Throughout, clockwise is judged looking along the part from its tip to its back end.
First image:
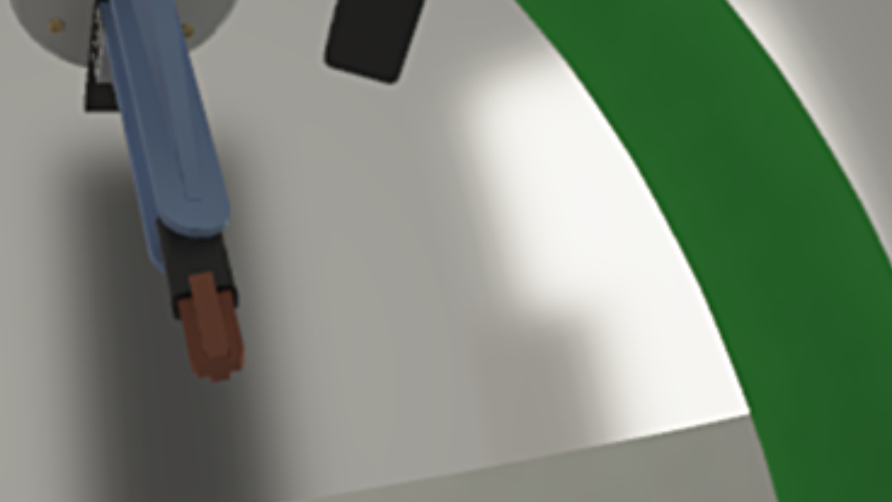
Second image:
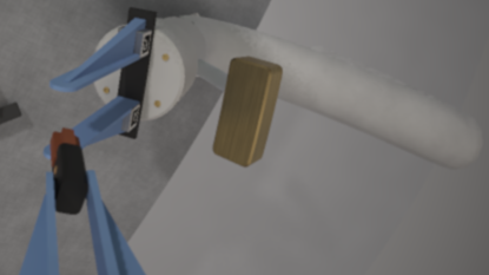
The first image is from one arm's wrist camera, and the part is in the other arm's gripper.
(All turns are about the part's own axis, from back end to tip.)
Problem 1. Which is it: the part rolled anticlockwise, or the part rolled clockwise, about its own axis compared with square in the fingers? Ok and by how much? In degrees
Anticlockwise, 16°
